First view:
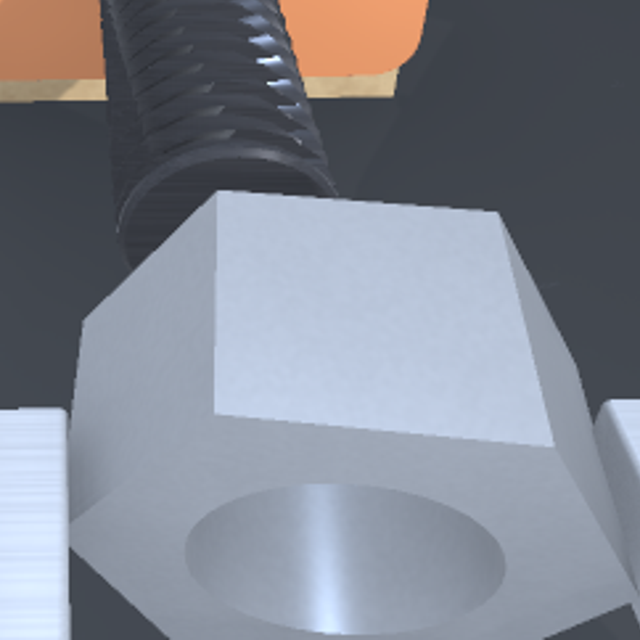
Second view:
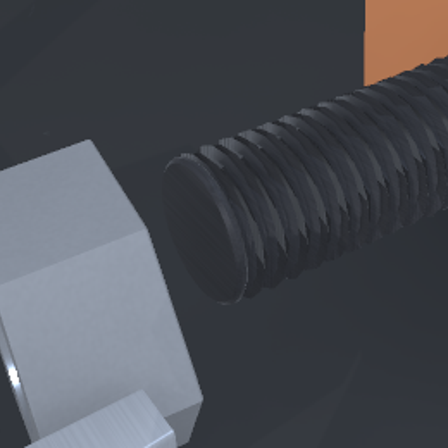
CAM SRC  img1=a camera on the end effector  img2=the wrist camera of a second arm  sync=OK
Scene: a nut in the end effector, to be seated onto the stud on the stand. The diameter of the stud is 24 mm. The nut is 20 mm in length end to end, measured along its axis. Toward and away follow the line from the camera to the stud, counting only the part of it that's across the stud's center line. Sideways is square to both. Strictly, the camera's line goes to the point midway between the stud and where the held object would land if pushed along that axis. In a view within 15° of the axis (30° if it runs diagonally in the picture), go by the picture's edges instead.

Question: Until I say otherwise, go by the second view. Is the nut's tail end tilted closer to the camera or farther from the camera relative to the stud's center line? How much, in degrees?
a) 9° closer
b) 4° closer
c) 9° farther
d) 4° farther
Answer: c
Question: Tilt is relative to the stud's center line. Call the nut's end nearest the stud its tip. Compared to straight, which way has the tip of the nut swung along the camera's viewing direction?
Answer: Toward the camera
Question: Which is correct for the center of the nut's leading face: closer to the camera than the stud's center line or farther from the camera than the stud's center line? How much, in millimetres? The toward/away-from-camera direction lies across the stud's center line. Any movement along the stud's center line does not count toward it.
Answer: Closer, 5.3 mm
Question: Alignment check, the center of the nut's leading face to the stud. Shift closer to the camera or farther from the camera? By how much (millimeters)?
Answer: Farther, 5.3 mm
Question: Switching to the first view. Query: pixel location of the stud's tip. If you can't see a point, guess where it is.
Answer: [230, 238]
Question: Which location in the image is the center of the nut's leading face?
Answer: [324, 339]
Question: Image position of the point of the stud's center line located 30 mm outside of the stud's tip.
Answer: [281, 510]
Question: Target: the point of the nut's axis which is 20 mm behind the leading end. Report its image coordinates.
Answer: [340, 560]
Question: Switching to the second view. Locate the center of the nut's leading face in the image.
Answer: [140, 288]
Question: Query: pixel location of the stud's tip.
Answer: [197, 232]
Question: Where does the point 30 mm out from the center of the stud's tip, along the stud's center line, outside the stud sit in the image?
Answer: [14, 307]
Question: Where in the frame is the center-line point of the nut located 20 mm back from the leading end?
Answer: [5, 342]
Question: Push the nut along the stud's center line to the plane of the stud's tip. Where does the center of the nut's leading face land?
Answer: [221, 254]
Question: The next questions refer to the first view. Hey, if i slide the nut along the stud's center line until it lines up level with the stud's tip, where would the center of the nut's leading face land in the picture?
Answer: [297, 234]
